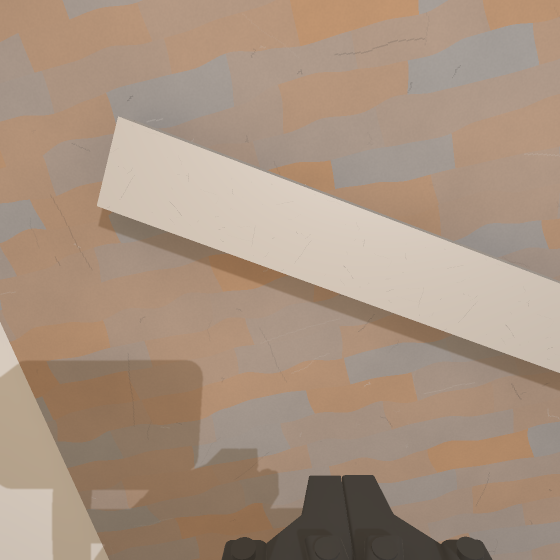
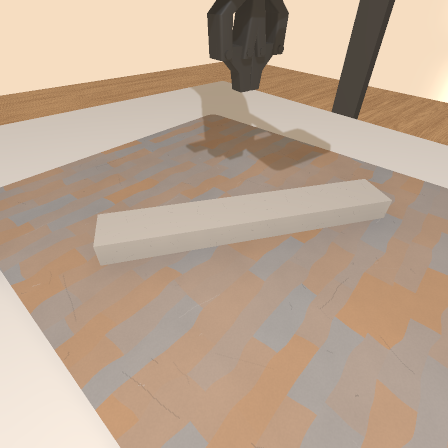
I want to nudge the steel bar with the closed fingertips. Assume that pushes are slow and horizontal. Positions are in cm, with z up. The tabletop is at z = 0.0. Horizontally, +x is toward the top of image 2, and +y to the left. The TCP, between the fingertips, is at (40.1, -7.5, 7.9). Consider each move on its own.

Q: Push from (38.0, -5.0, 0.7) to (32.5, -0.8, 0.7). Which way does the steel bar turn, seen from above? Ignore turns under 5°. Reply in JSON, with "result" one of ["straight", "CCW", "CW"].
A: {"result": "CCW"}

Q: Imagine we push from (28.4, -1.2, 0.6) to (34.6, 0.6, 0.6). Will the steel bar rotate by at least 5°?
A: Yes

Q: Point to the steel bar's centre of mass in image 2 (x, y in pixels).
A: (251, 216)

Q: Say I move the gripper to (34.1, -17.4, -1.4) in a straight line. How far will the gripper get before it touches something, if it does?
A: About 10.2 cm

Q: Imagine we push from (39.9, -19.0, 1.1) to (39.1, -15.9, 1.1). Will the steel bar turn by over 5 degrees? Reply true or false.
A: false

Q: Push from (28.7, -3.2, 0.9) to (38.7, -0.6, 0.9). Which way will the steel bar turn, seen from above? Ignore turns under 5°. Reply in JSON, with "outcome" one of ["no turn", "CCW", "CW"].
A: {"outcome": "CW"}

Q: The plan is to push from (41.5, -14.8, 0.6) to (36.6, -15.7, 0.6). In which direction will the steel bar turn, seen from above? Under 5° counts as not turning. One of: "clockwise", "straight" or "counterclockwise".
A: clockwise
